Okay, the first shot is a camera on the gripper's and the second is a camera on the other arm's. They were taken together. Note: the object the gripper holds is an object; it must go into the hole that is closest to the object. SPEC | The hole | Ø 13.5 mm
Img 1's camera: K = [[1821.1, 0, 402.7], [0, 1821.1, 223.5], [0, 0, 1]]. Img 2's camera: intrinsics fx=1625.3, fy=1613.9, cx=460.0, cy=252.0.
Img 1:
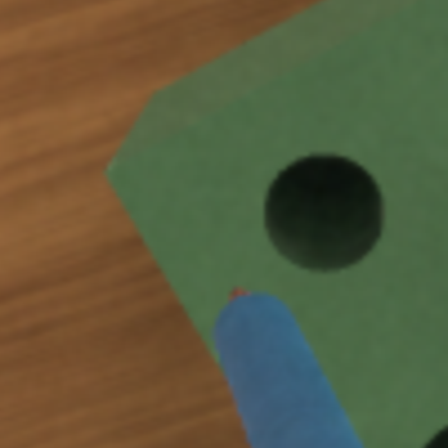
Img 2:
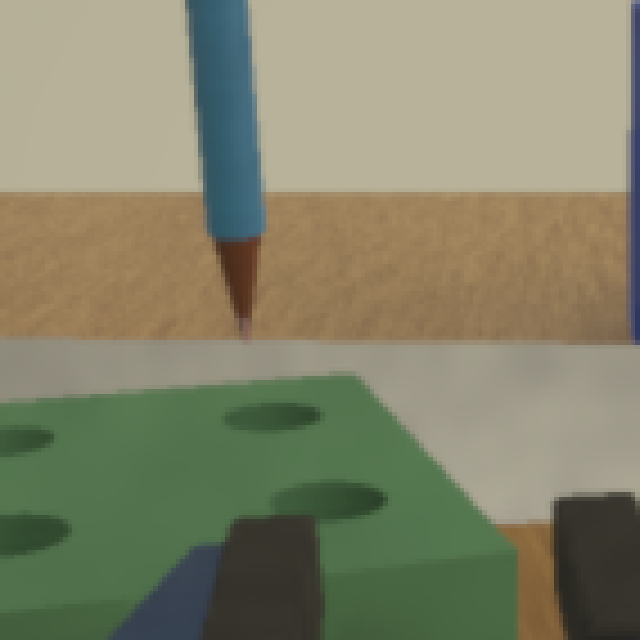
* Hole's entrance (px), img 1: (324, 213)
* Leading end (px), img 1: (236, 290)
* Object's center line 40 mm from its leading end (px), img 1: (286, 404)
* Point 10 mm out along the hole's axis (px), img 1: (323, 233)
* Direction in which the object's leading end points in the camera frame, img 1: [-0.20, -0.21, 0.96]
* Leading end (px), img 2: (246, 342)
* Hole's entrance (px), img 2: (272, 416)
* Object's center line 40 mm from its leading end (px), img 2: (222, 65)
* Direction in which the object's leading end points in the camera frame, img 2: [0.03, 0.94, 0.34]
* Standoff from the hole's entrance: 7.8 mm
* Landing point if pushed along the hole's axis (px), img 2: (248, 395)
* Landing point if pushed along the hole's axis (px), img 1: (239, 272)
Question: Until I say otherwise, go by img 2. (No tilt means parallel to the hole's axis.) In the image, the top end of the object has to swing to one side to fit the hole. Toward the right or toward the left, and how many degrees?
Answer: Toward the right, 3°
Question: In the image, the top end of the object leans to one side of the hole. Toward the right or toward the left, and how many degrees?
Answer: Toward the left, 3°
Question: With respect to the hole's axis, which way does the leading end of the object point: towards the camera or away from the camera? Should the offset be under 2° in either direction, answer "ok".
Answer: Away
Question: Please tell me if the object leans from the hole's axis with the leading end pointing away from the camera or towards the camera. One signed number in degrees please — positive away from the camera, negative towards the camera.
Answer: 9
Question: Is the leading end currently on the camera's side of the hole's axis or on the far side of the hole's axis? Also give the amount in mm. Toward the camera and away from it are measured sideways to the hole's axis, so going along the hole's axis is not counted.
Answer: Far side, 11.2 mm
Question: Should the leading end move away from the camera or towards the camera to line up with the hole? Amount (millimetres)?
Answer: Towards, 11.2 mm
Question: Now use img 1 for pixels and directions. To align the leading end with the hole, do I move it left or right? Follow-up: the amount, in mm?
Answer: Right, 9.5 mm
